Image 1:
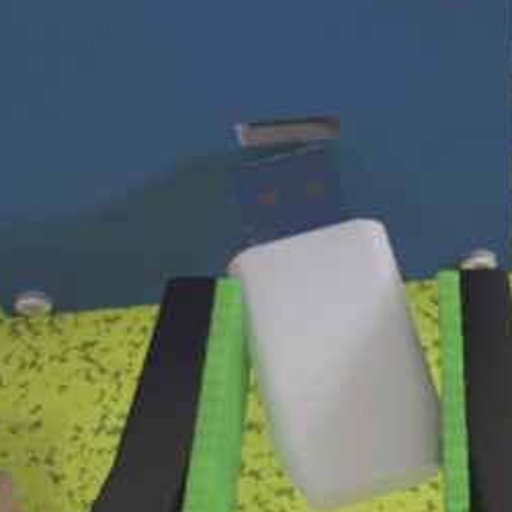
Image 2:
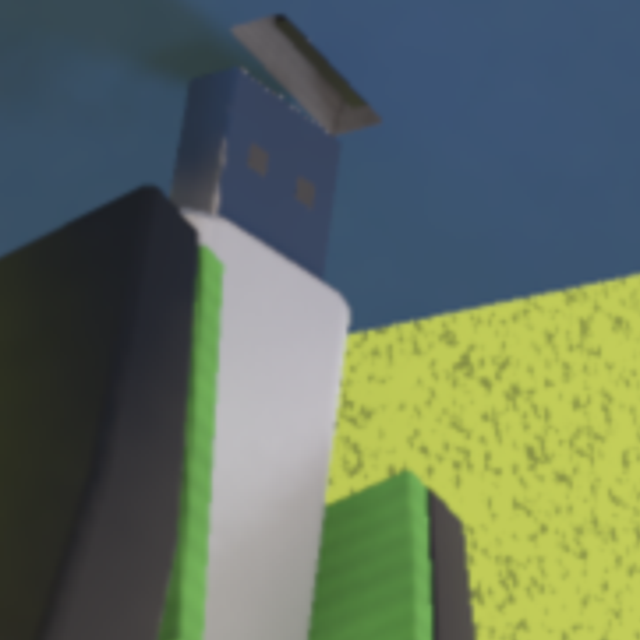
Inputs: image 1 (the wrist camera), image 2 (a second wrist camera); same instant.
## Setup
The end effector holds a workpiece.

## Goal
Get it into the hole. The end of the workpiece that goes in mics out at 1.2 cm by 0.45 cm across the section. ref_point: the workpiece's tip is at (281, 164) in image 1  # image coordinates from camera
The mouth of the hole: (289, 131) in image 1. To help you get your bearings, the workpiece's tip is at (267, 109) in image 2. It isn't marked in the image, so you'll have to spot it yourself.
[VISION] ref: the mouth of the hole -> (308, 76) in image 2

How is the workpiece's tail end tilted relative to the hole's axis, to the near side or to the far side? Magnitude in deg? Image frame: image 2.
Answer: 9 degrees to the far side
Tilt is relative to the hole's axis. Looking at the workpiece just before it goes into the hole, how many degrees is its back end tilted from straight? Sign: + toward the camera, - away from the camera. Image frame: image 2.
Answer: -9°
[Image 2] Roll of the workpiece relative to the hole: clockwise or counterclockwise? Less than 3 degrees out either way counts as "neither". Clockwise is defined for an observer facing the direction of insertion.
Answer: neither
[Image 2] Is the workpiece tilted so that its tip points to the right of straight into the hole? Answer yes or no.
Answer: no
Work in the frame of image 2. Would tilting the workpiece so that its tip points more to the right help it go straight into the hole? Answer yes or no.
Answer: yes
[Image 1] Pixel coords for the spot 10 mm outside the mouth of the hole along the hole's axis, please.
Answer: (291, 201)
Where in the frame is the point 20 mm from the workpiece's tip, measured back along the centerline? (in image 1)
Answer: (323, 306)
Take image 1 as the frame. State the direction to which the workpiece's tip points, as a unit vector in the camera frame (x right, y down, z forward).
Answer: [-0.31, -0.81, 0.50]
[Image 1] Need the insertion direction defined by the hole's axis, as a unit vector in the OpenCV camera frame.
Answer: [-0.09, -0.85, 0.52]
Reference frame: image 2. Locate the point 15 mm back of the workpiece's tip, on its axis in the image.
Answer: (237, 305)
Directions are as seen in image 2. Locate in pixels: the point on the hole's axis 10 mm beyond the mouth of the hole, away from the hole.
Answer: (270, 185)
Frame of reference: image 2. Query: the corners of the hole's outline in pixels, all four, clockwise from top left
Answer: (228, 28), (282, 12), (385, 122), (331, 136)
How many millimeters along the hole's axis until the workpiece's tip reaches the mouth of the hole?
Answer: 4 mm
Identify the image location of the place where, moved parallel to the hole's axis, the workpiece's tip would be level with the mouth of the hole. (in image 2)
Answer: (281, 70)
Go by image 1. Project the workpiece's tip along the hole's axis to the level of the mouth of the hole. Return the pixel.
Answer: (281, 138)
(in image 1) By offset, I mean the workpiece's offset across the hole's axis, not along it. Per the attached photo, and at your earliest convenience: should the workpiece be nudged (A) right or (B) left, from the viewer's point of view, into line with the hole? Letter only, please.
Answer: A
